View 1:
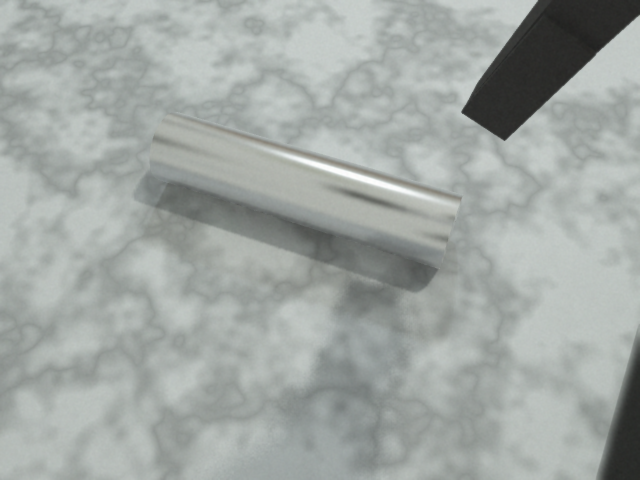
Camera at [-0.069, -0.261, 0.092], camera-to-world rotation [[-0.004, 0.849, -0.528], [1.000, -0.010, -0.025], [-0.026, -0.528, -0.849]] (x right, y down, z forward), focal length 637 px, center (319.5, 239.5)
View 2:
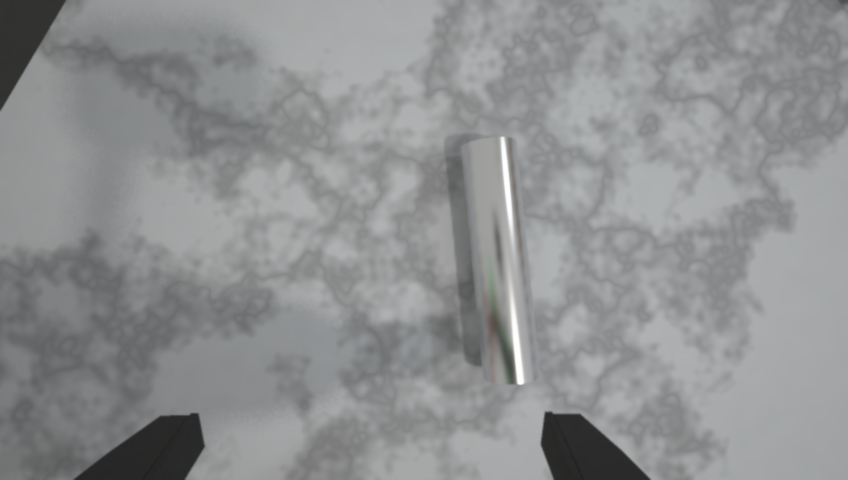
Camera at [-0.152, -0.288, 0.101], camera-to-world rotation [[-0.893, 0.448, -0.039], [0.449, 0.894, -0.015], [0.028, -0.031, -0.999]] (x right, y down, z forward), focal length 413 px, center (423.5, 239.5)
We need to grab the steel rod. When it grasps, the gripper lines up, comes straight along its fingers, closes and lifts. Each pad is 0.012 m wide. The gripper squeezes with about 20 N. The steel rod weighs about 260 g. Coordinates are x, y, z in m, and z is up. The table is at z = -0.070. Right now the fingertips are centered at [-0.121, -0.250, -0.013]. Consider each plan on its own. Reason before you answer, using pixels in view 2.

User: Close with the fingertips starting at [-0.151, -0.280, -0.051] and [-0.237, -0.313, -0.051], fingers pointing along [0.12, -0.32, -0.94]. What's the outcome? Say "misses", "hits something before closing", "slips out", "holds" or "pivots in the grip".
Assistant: Open fingertips: [420, 275] and [585, 94]
Their height above the table: 0.019 m
Way in: clear.
The fingers overlap it by 0.005 m from their tips.
They meet a corner or a slope.
That's too steep for friction to hold.
Answer: slips out

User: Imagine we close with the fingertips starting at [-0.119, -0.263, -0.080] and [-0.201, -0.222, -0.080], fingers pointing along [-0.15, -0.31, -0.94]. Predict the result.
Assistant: Open fingertips: [370, 340] and [579, 337]
Their height above the table: -0.010 m
Way in: a finger hits the table at [593, 364].
Answer: A finger hits the table on the way in.

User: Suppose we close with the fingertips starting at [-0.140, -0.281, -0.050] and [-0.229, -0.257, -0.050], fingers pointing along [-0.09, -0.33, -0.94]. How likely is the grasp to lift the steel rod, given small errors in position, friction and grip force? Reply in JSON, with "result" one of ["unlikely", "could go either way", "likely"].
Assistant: Open fingertips: [392, 286] and [635, 235]
Their height above the table: 0.020 m
Way in: clear.
The fingers overlap it by 0.004 m from their tips.
They meet a corner or a slope.
That's too steep for friction to hold.
Answer: {"result": "unlikely"}
